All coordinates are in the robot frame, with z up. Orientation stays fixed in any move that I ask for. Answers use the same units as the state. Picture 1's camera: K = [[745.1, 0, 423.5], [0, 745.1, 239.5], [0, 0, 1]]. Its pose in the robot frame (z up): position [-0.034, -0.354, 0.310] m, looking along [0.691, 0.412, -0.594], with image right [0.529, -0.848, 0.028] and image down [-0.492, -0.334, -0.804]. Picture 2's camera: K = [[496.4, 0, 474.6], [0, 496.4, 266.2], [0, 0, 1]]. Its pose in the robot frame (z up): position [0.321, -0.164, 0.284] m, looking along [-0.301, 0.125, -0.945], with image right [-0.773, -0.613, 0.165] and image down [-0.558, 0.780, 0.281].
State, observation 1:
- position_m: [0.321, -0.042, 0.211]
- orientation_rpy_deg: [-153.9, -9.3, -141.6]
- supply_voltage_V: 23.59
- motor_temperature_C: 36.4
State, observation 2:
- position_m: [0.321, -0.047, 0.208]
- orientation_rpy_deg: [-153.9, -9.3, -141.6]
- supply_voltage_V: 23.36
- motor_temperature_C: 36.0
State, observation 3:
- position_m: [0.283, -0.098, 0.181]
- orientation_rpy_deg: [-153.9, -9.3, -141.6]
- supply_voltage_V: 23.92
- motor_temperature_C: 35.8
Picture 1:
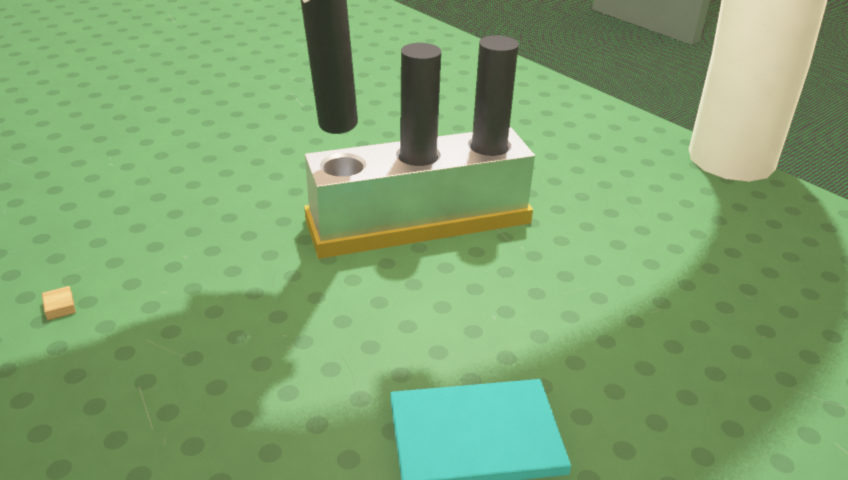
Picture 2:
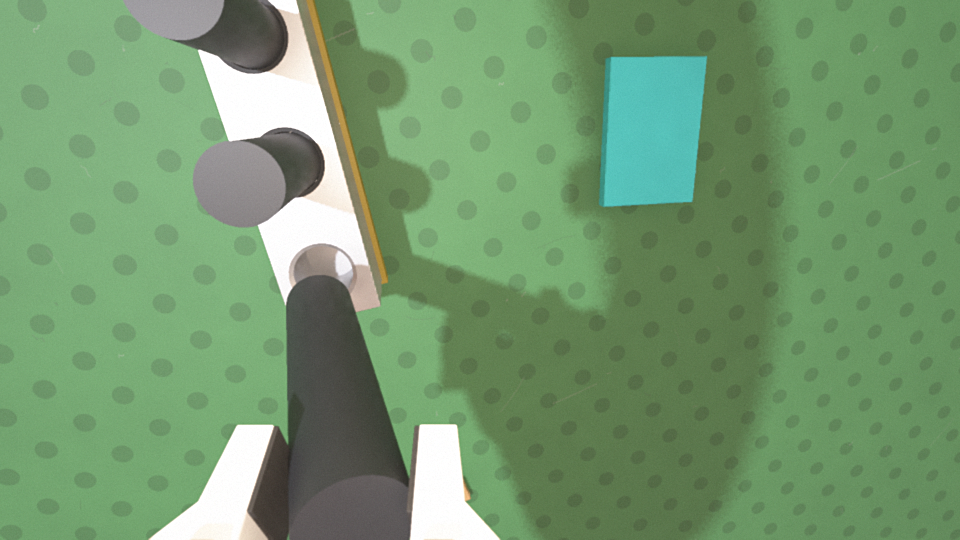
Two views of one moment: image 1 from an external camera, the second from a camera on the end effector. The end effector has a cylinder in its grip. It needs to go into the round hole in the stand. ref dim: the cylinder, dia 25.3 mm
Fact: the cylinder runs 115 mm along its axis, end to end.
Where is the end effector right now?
[0.283, -0.098, 0.181]
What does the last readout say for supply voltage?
23.92 V
